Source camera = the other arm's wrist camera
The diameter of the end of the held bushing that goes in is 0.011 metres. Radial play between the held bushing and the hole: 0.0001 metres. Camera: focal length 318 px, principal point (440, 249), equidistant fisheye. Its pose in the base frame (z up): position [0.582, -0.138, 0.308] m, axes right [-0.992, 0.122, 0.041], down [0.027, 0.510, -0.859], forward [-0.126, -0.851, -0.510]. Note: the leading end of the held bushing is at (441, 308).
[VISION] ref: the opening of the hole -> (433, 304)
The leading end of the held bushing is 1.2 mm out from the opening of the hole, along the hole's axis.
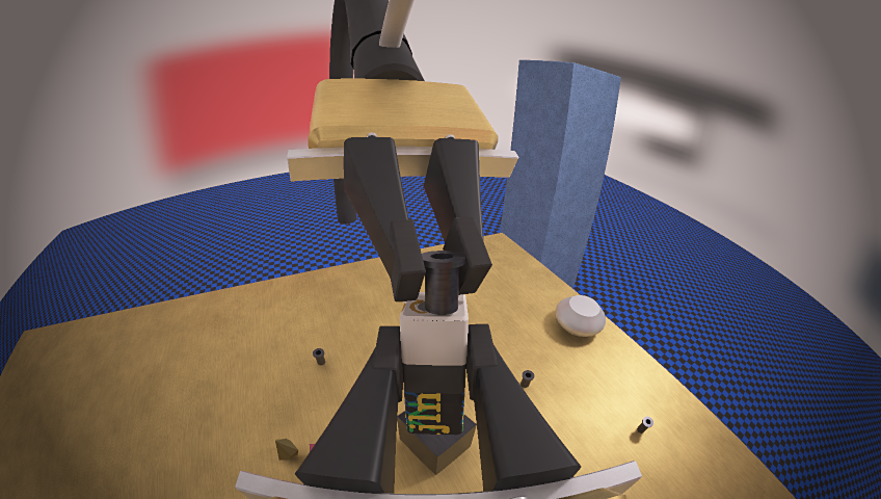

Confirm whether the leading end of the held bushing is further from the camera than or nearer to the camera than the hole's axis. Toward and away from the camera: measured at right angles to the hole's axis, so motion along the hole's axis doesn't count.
Nearer
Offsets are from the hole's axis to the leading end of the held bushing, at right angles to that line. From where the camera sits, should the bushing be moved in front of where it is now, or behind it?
behind
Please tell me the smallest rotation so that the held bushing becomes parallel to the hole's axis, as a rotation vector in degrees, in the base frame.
[0, 0, 0]
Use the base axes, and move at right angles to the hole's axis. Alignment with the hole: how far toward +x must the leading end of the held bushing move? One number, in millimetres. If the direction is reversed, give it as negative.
2.0
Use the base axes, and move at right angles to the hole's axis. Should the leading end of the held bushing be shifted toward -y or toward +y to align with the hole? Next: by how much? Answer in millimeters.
5.6 mm -y
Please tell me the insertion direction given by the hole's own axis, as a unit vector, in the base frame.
[0.00, 0.30, -0.95]
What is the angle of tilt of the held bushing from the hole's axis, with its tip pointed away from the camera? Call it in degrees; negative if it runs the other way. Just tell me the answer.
0
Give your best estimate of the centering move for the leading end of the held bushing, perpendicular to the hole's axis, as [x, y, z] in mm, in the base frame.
[2.0, -5.6, -1.8]
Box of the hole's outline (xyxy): [417, 298, 449, 311]
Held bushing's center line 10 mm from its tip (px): (441, 279)
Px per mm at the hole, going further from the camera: 1.1
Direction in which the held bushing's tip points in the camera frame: [0.00, 0.97, 0.23]
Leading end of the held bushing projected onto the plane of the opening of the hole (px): (441, 311)
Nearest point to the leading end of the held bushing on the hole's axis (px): (433, 301)
